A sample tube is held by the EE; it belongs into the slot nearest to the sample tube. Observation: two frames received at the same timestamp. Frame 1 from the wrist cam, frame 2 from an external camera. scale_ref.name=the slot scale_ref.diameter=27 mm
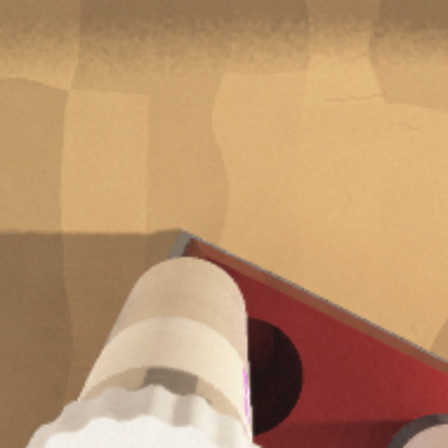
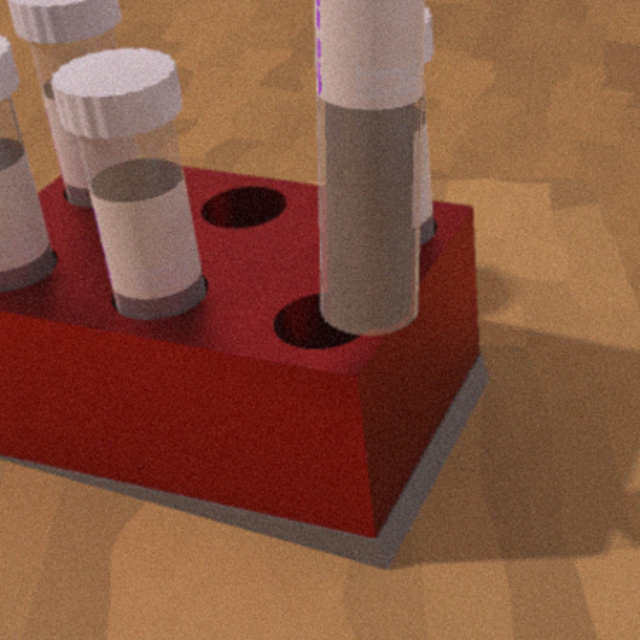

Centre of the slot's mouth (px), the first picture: (242, 377)
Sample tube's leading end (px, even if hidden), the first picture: (186, 315)
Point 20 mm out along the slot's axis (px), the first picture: (251, 397)
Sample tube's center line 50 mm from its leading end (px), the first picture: (172, 378)
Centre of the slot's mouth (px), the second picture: (322, 320)
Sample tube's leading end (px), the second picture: (369, 312)
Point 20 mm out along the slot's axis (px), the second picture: (315, 257)
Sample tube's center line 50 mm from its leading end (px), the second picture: (369, 130)
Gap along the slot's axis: 11.3 mm
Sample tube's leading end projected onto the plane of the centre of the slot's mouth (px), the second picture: (373, 348)
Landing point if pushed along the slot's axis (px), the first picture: (183, 308)

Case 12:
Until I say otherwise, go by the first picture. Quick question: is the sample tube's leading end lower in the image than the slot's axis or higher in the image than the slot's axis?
Higher

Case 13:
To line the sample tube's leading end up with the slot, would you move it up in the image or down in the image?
Down

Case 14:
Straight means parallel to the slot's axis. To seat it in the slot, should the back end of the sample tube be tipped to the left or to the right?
right

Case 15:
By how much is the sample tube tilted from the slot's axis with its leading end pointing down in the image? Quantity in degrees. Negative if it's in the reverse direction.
-4

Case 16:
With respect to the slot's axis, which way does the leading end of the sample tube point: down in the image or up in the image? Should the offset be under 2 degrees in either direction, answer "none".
Up

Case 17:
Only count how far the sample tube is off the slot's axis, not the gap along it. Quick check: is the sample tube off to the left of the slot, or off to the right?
It's off to the left.

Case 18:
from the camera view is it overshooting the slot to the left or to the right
to the left

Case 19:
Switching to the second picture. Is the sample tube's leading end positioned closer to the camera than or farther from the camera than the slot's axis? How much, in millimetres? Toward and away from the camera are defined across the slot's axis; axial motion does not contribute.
Closer, 15.8 mm

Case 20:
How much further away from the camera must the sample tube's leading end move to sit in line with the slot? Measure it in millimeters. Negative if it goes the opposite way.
15.8
